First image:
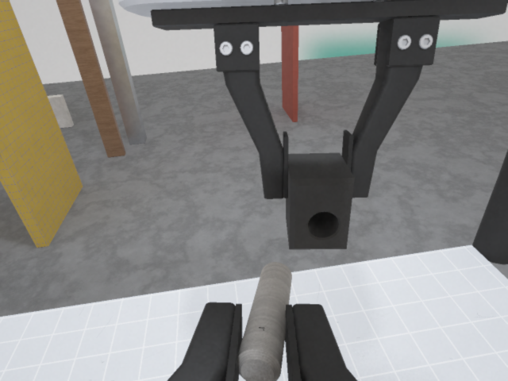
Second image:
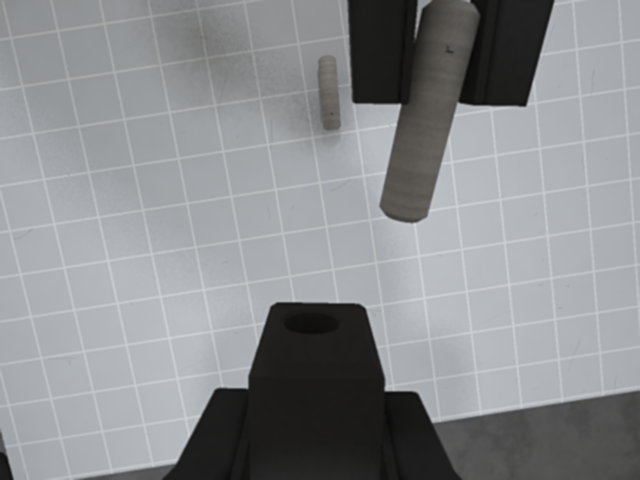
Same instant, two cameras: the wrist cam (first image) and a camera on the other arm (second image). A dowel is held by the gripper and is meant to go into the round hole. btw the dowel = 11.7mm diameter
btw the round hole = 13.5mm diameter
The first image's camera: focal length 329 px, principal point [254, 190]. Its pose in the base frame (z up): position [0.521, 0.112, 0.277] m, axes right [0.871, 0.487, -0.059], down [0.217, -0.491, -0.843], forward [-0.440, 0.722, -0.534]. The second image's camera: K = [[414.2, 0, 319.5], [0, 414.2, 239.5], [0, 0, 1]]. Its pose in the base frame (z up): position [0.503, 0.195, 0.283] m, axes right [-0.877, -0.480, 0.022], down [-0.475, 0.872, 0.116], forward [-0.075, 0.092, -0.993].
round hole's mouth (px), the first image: [323, 226]
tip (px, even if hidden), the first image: [276, 273]
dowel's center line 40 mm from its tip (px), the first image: [260, 355]
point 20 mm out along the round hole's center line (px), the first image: [331, 254]
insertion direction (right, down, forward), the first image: [0.03, -0.44, 0.90]
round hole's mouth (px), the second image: [311, 320]
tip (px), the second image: [401, 217]
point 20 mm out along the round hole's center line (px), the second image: [313, 239]
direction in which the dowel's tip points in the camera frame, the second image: [-0.16, 0.92, 0.36]
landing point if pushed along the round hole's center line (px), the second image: [395, 313]
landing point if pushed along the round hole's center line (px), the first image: [275, 236]
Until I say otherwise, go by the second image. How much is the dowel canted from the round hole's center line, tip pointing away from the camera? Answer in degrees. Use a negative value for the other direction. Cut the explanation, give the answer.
8
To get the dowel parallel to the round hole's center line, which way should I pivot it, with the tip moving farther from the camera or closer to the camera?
closer
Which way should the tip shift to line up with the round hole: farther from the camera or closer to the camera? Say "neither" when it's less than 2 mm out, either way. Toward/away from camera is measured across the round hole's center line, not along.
closer
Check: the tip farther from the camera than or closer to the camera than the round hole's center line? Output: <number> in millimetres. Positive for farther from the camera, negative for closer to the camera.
7.0
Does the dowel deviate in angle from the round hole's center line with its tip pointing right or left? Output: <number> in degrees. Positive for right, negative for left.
-9
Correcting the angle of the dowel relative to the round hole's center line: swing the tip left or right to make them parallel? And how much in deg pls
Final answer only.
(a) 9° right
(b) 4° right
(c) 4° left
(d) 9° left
a
